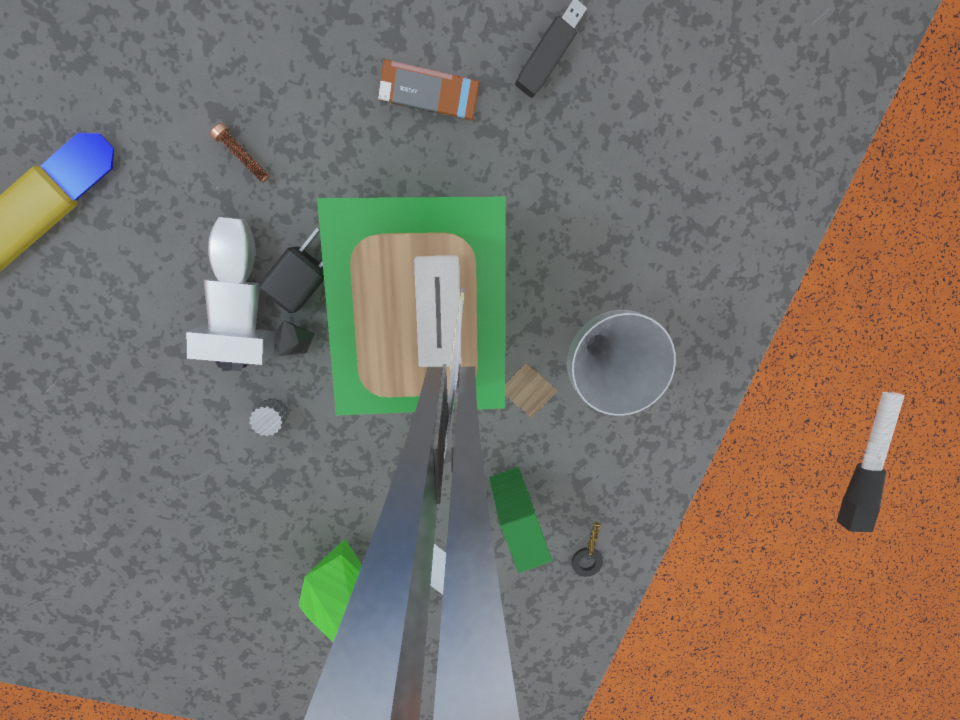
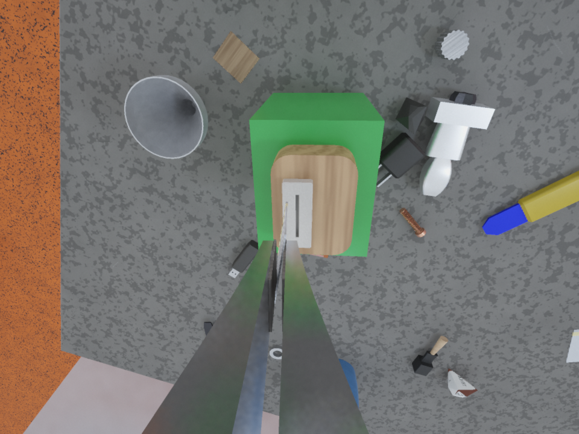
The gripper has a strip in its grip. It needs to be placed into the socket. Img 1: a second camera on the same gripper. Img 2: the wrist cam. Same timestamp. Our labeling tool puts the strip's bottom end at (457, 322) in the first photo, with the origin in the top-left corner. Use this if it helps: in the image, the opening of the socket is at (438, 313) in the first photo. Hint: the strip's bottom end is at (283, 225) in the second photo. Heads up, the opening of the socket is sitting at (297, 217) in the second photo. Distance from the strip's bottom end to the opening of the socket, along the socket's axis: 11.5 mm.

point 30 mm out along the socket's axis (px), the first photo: (439, 330)
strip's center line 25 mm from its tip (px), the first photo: (454, 359)
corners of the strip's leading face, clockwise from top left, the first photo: (461, 287), (464, 288), (454, 354), (451, 353)
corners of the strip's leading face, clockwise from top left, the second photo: (285, 201), (287, 201), (280, 249), (278, 248)
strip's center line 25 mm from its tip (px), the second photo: (281, 241)
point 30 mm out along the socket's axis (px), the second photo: (292, 249)
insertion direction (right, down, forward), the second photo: [0.09, -0.49, 0.87]
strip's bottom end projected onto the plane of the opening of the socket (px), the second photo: (285, 214)
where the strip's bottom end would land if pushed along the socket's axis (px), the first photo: (456, 316)

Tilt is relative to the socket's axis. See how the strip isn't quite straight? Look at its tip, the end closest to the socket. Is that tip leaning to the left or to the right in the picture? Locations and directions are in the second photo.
Left

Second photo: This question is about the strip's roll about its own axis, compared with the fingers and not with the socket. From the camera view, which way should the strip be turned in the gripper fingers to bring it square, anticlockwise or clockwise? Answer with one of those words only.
anticlockwise

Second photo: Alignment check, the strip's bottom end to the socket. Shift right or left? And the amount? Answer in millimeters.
right, 6.4 mm

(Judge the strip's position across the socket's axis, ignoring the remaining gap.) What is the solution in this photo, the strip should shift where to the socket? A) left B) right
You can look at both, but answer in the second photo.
B

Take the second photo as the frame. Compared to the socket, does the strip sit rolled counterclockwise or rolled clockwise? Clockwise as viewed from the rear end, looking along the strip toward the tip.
clockwise

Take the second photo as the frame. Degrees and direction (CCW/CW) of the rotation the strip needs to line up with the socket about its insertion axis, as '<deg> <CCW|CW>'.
9 CCW

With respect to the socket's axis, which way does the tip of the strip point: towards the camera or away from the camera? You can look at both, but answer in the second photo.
away

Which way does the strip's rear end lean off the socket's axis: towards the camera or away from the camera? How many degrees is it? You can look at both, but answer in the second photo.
towards, 16°

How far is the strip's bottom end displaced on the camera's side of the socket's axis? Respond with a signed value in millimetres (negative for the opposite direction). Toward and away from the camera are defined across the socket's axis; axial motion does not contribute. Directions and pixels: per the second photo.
+0.2

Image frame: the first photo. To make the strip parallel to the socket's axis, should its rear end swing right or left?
right

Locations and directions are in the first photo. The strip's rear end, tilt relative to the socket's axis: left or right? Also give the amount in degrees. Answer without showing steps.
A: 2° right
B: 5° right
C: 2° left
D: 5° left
D
